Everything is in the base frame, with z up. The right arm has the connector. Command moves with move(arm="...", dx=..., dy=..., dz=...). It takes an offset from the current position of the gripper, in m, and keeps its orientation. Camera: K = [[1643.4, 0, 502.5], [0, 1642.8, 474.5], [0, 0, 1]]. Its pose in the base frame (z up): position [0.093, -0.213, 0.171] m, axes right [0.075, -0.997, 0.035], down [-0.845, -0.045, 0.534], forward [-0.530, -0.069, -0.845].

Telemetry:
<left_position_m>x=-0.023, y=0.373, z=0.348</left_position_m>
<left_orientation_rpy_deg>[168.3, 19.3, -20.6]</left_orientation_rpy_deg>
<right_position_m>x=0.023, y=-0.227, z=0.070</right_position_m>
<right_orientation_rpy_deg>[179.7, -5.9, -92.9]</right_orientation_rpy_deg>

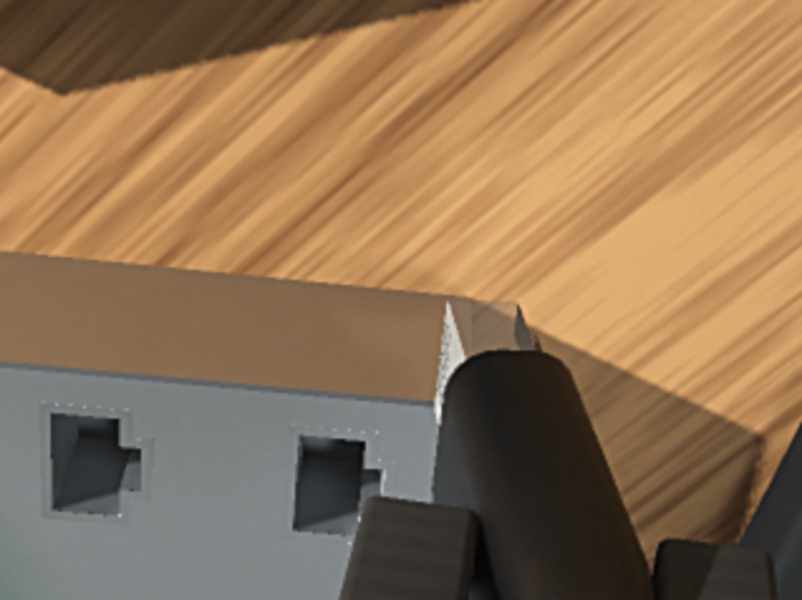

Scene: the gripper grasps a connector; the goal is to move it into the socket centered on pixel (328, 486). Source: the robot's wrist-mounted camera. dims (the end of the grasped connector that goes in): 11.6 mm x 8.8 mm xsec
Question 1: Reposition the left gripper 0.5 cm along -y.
move(arm="left", dx=0.000, dy=-0.005, dz=0.000)

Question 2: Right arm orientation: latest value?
[179.7, -5.9, -92.9]

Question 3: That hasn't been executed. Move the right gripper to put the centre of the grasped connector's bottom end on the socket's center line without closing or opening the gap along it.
move(arm="right", dx=-0.021, dy=0.014, dz=0.000)
